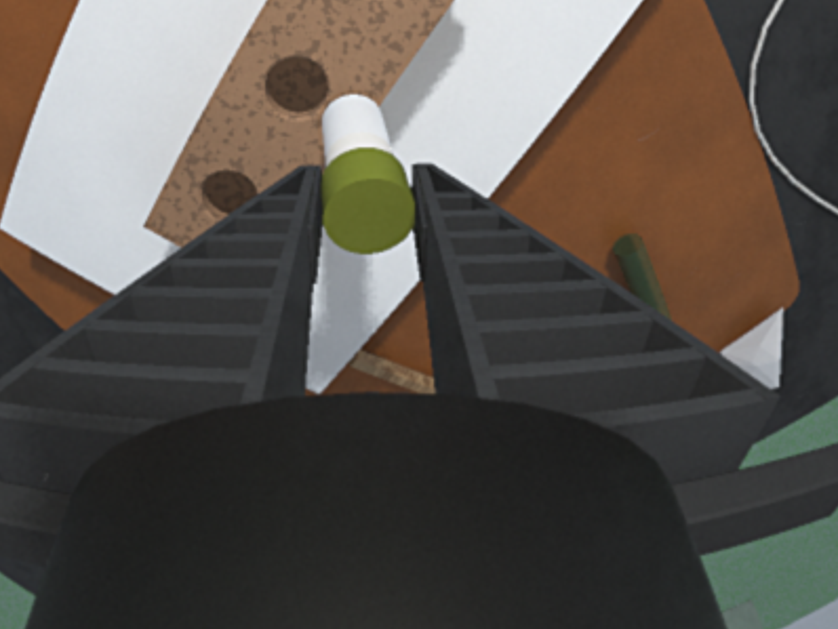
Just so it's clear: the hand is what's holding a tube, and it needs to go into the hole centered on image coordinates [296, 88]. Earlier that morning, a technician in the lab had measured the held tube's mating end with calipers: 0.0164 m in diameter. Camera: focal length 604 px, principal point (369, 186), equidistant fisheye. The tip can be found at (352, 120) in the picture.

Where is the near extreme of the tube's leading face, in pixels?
(357, 96)
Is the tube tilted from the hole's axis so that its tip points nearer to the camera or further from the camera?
nearer
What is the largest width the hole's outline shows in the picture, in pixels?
64
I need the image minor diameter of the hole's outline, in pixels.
60
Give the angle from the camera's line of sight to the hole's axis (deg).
19
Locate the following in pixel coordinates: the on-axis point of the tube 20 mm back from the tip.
(359, 158)
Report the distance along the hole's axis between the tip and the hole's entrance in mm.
10 mm
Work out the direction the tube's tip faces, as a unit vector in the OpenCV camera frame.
[-0.11, -0.55, 0.82]
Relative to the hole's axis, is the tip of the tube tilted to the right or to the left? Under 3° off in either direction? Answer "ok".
left
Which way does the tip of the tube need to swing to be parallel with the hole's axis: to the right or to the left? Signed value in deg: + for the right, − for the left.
7
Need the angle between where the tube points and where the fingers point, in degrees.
9
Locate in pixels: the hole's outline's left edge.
(264, 83)
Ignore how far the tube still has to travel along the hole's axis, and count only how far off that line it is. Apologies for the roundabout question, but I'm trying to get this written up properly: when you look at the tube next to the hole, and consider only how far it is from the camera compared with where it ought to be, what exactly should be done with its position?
Move it closer to the camera
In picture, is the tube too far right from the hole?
Yes
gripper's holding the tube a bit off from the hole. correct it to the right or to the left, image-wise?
to the left
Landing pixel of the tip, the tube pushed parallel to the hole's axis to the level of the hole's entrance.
(352, 108)
